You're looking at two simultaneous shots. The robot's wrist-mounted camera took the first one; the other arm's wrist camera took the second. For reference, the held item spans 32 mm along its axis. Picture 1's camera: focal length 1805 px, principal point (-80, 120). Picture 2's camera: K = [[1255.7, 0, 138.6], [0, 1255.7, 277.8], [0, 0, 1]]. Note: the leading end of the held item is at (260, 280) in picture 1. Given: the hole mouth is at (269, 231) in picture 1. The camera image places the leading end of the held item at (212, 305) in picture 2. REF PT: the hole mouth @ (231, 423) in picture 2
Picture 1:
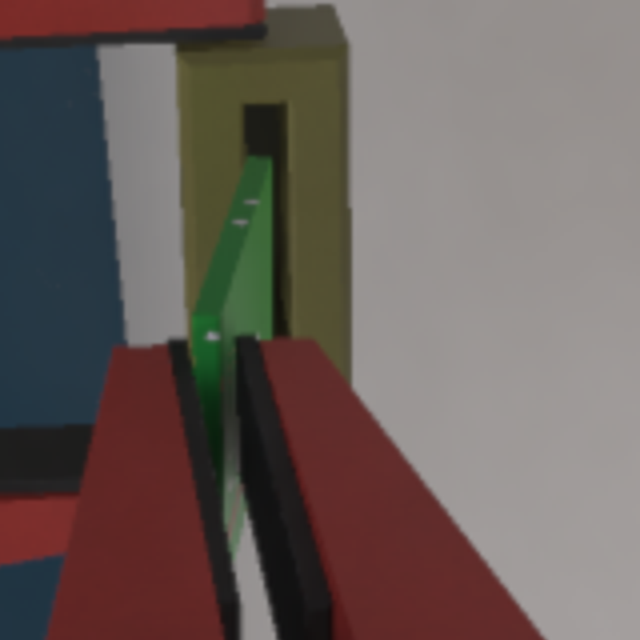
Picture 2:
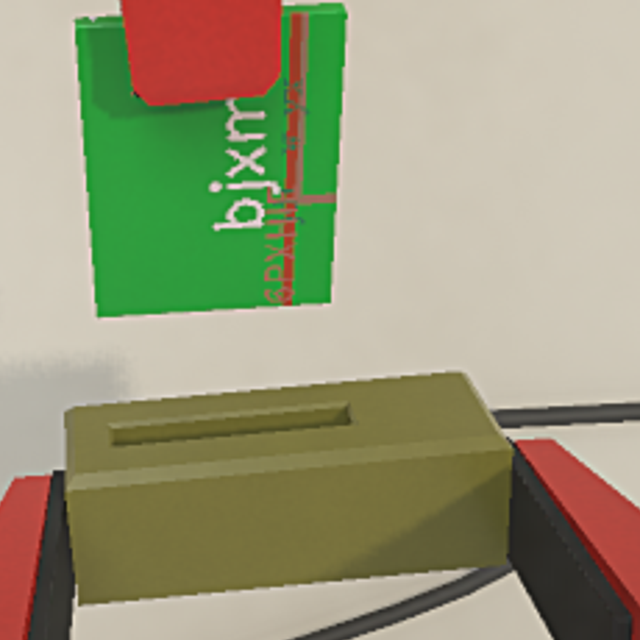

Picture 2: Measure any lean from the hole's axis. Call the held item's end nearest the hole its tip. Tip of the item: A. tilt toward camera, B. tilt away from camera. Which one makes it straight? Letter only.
A
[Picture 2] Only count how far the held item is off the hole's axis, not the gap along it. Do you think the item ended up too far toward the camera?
Yes
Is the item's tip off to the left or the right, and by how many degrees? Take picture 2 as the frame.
The left, 2°
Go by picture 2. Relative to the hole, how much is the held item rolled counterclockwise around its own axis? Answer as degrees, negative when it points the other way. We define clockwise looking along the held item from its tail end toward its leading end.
-1
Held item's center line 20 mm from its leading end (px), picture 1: (230, 385)
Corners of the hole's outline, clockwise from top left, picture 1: (244, 106), (288, 104), (292, 350), (250, 351)
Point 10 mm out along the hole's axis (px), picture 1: (276, 271)
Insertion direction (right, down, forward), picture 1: [0.11, -0.32, 0.94]
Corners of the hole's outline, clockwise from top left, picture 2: (111, 425), (345, 403), (353, 422), (113, 444)
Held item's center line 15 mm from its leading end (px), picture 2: (211, 180)
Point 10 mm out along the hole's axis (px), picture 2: (227, 342)
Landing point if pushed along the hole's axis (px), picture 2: (219, 433)
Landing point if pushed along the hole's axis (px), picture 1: (250, 217)
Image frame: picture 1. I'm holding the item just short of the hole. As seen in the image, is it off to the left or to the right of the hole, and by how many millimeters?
To the left, 1.5 mm
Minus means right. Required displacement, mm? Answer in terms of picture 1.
-1.5 mm
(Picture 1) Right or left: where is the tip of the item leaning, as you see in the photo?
right
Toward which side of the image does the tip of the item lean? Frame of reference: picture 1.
Right
